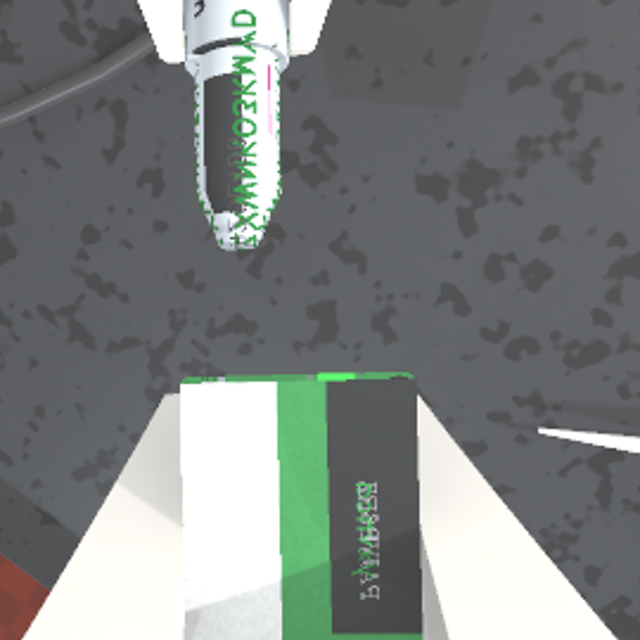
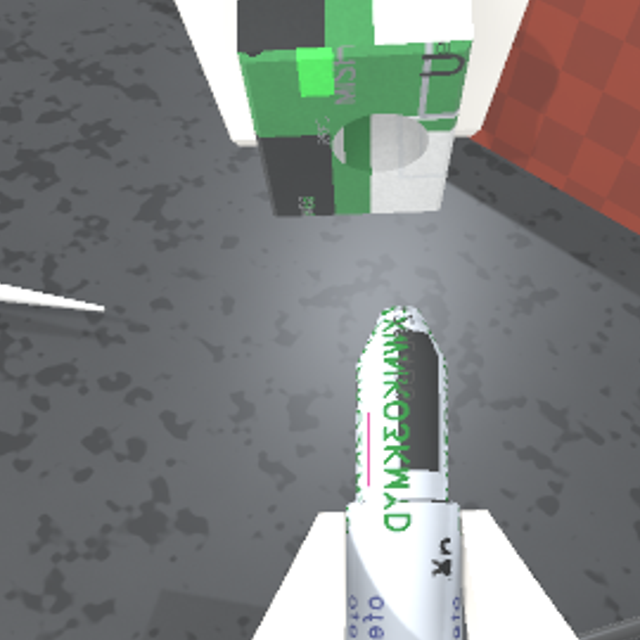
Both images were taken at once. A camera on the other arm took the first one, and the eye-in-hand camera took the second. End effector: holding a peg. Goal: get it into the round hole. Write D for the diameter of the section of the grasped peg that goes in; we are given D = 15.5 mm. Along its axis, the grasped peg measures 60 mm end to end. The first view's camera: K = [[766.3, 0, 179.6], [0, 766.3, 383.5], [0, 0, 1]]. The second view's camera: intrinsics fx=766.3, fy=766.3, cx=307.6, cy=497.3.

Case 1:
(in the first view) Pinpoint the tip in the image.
(238, 246)
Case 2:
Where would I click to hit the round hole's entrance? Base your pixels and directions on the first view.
(262, 377)
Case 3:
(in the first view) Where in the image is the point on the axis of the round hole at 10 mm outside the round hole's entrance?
(260, 317)
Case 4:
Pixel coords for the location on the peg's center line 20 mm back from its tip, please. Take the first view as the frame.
(237, 139)
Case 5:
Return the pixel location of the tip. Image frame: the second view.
(400, 313)
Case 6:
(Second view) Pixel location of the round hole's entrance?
(380, 144)
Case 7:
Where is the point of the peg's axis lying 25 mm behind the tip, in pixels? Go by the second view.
(401, 453)
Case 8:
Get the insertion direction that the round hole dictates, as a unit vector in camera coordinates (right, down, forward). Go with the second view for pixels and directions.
[0.00, -0.99, 0.15]
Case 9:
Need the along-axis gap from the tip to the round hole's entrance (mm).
24.4
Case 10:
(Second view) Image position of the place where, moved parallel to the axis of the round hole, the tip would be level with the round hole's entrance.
(397, 184)
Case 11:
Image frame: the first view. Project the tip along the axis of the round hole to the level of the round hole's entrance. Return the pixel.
(242, 379)
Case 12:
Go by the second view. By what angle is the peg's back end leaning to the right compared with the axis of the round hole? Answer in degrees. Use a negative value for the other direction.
-1
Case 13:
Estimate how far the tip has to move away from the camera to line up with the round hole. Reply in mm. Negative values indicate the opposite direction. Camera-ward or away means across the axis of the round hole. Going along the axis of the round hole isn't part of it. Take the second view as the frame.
-12.4
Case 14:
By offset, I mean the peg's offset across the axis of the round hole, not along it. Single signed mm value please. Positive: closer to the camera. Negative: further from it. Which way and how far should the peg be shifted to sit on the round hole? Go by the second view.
12.4
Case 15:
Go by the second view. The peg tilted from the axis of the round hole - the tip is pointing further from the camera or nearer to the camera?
nearer
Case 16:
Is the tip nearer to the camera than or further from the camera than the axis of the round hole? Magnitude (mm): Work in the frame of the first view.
12.3 mm further
